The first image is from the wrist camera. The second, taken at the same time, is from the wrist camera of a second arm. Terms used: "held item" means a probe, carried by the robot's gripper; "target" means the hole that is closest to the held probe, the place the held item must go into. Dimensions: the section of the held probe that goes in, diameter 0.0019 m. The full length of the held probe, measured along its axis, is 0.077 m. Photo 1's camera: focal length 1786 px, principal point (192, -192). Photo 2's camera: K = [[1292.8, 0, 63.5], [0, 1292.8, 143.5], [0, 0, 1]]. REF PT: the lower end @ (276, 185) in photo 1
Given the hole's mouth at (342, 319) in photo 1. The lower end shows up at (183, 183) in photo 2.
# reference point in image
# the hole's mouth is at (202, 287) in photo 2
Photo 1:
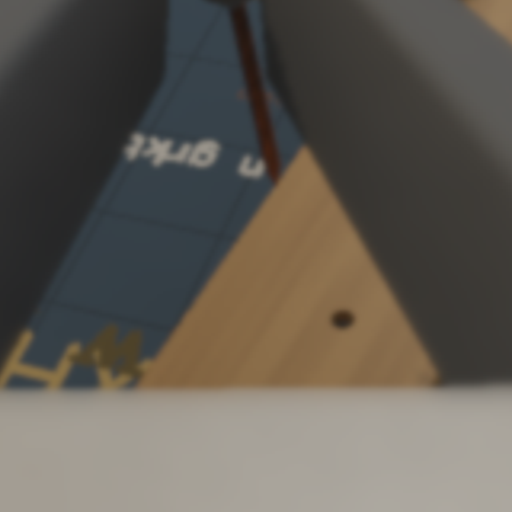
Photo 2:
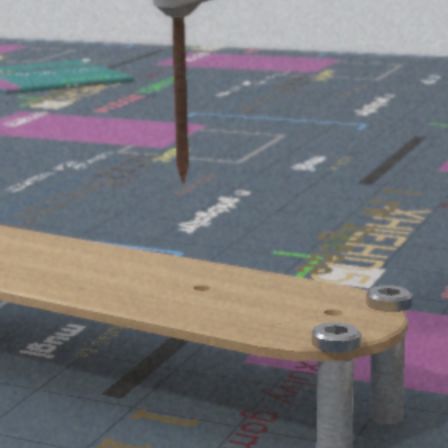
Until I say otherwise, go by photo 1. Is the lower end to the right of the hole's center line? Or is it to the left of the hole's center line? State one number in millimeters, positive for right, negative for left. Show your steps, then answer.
Lower end at (276, 185), hole at (342, 319)
Gap along the axis ≈ 18.5 mm
Pushed straight in, it lands at (288, 305)
Its miss has a component of 53.3 px left
Scale that way ≈ 8.75 px/mm
Offset = 53.3 / 8.75 = 6.1 mm
Final answer: -6.1
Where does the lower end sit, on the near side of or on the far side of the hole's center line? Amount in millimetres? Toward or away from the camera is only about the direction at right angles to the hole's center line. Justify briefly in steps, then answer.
Photo 1: lower end at (276, 185), hole at (342, 319)
Photo 2: lower end at (183, 183), hole at (202, 287)
Let g be the gap along the axis, d the offset away from photo 1's camera, and s the offset to the right in photo 1
s ≈ -6.1 mm
In photo 1 it looks 14.5 mm out along the axis: 0.68 g + 0.73 d + 0.02 s = 14.5
In photo 2 it looks 15.6 mm out along the axis: 0.95 g + 0.32 s = 15.6
Solving: g = 18.5 mm, d = 2.8 mm
Final answer: far side, 2.8 mm
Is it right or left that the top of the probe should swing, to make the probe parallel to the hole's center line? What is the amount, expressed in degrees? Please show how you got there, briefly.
Lower end at (276, 185)
20 mm back along its center line: (244, 42)
If it were straight, that would be at (263, 41)
The difference has a component of 18.5 px left
At about 9.58 px/mm, that's 18.5 / 9.58 = 1.9 mm
Its top leans asin(1.9 / 20) = 5° that way, so its lower end points right
Final answer: right, 5°
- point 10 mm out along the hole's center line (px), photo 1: (338, 255)
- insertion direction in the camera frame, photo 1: [0.09, 0.86, 0.51]
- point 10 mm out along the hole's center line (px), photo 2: (201, 226)
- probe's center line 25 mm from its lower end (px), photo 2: (178, 20)
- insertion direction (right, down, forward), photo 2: [0.03, 0.98, 0.21]
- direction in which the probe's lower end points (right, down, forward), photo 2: [0.06, 0.95, 0.30]
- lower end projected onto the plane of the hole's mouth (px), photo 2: (184, 300)
